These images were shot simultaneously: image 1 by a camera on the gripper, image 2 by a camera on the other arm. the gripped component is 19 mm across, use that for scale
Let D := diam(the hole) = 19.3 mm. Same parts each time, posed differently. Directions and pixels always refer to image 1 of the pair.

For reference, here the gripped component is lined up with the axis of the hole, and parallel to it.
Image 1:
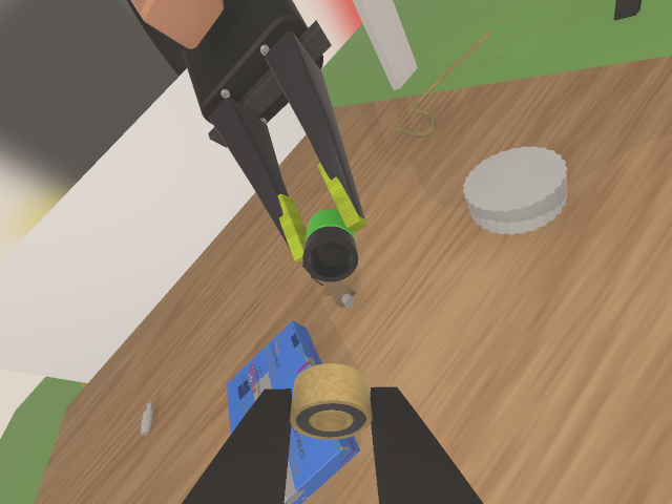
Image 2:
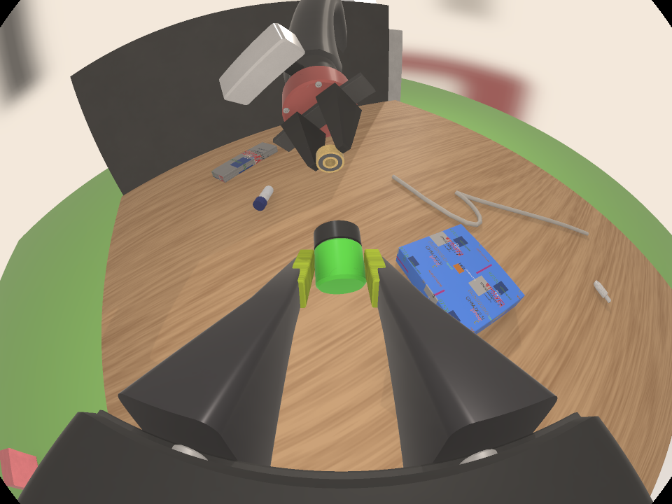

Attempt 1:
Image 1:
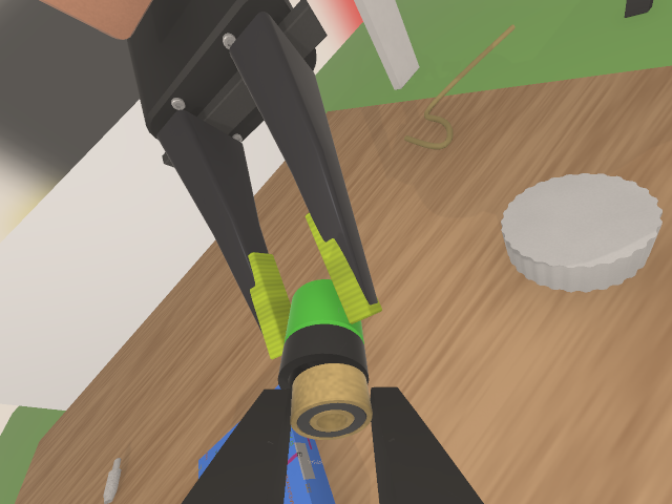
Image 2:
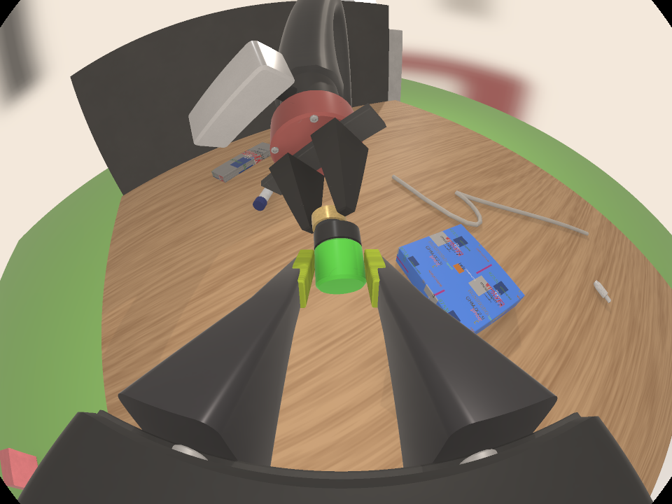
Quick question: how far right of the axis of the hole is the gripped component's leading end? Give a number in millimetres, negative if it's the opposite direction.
1.7
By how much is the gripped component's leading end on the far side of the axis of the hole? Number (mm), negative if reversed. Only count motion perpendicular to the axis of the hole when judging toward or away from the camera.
-3.2
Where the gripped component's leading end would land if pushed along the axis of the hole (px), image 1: (329, 374)
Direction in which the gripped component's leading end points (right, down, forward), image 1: [-0.09, -0.53, 0.84]

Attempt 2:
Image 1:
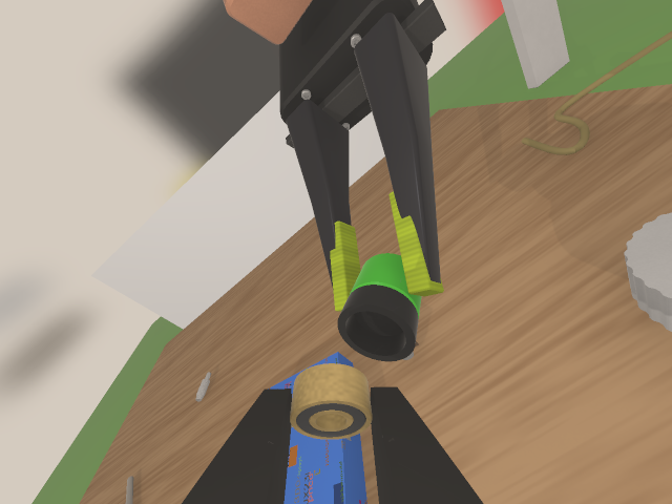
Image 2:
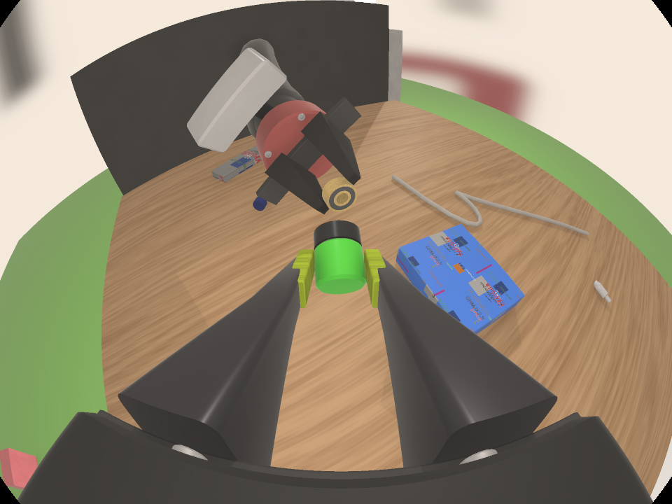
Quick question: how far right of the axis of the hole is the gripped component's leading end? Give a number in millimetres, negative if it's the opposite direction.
-6.7
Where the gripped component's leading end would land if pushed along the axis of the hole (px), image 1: (354, 327)
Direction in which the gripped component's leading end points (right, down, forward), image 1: [-0.02, -0.53, 0.85]

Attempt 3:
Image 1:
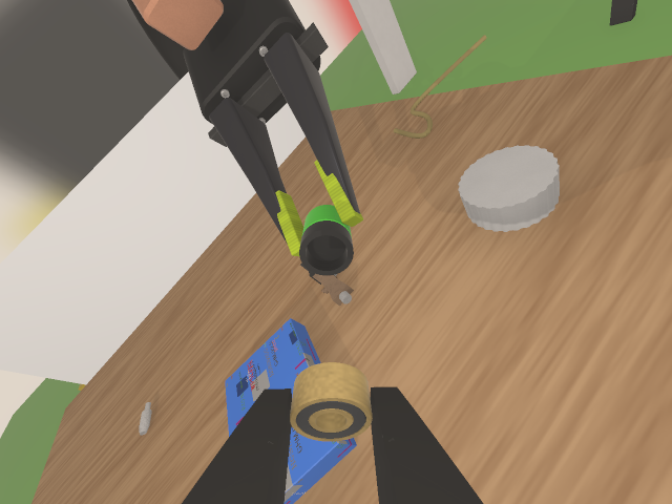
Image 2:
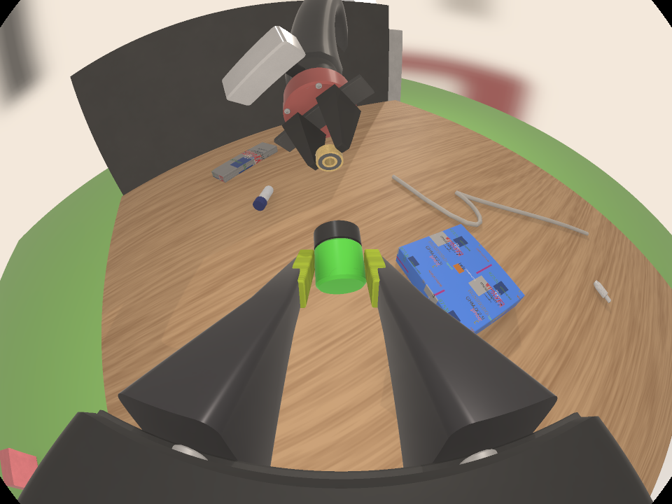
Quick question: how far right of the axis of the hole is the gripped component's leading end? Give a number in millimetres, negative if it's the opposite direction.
1.9
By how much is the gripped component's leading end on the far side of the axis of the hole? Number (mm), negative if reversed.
1.9
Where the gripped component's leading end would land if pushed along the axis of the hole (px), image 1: (330, 257)
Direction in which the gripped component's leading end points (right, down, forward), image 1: [-0.02, -0.49, 0.87]

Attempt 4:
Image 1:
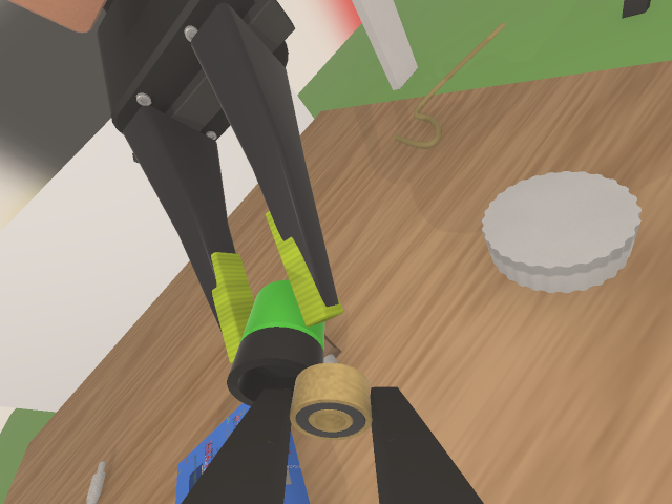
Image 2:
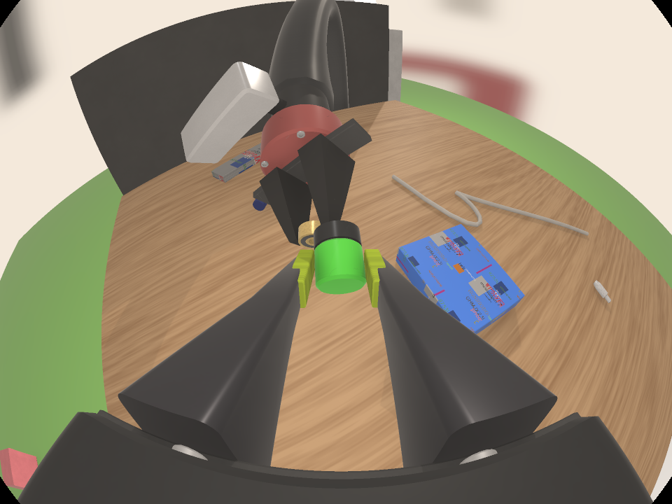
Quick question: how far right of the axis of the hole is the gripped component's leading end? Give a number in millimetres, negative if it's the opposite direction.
14.5
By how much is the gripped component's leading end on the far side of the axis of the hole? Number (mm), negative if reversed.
-3.0
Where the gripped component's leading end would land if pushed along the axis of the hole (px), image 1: (332, 383)
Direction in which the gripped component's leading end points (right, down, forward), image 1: [0.03, -0.51, 0.86]

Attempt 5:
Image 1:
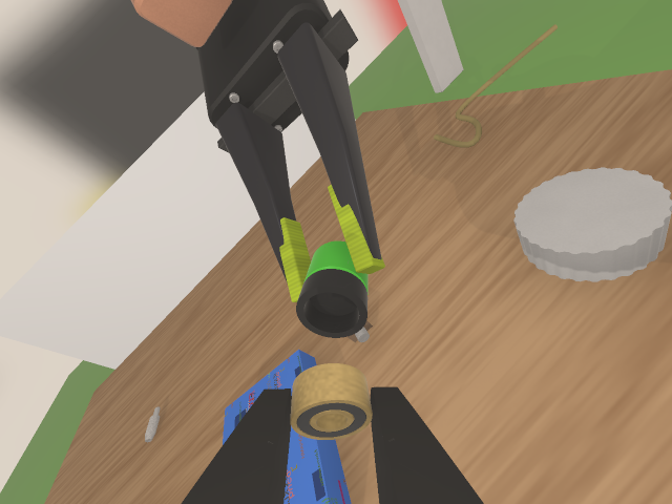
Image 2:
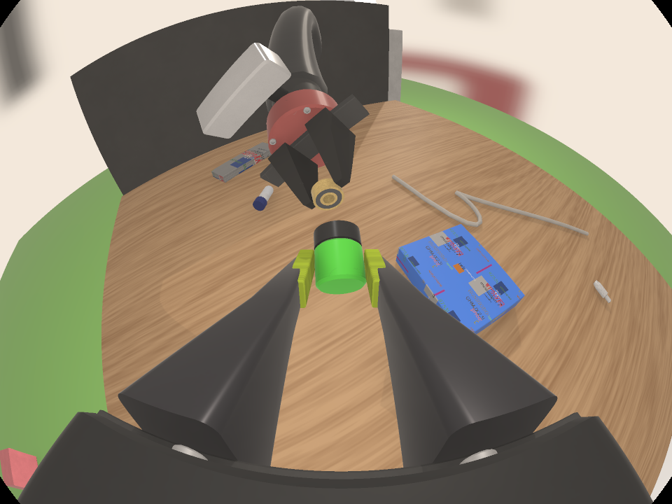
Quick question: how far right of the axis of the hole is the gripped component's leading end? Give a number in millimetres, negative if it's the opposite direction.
2.8
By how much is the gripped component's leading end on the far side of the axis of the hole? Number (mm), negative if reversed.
-1.0
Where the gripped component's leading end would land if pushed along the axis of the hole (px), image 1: (339, 313)
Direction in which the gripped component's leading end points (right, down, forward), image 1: [-0.08, -0.53, 0.85]
